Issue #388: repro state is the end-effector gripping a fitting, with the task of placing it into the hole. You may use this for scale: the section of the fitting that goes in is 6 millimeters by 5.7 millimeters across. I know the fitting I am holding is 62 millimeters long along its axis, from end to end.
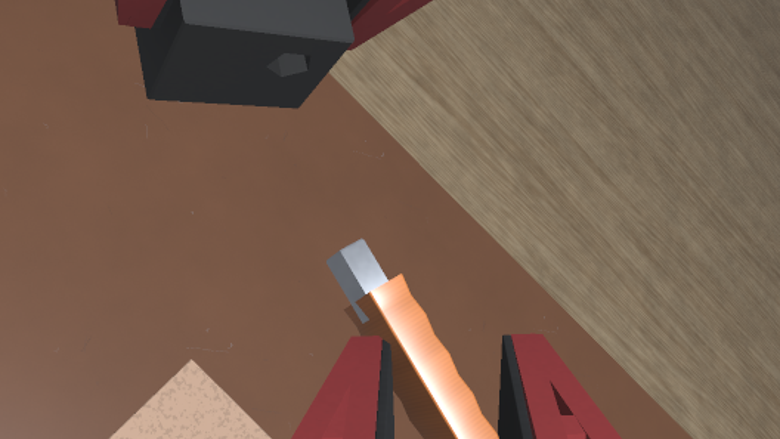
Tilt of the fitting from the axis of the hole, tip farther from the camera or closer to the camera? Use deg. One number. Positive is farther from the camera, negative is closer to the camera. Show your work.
If it were straight, the fitting would be seen about 75° from end-on
It's seen about 85° from end-on
Its back end leans 85 - 75 = 10° farther from the camera, so its tip points closer to the camera
Answer: -10
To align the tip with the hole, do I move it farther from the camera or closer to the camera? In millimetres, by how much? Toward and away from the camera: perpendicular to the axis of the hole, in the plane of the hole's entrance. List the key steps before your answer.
Tip at [345, 249], hole at [290, 64]
Gap along the axis ≈ 29.3 mm
Pushed straight in, it lands at [303, 50]
Its miss has a component of 12.1 px closer to the camera
Scale that way ≈ 3.63 px/mm
Offset = 12.1 / 3.63 = 3.3 mm
Answer: 3.3 mm farther
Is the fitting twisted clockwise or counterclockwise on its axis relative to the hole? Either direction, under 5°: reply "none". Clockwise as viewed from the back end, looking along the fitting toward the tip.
counterclockwise
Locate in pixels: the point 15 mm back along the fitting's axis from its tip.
[403, 345]
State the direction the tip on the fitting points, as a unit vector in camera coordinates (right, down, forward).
[-0.51, -0.86, -0.02]
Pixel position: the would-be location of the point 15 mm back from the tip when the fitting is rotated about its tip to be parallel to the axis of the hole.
[369, 358]
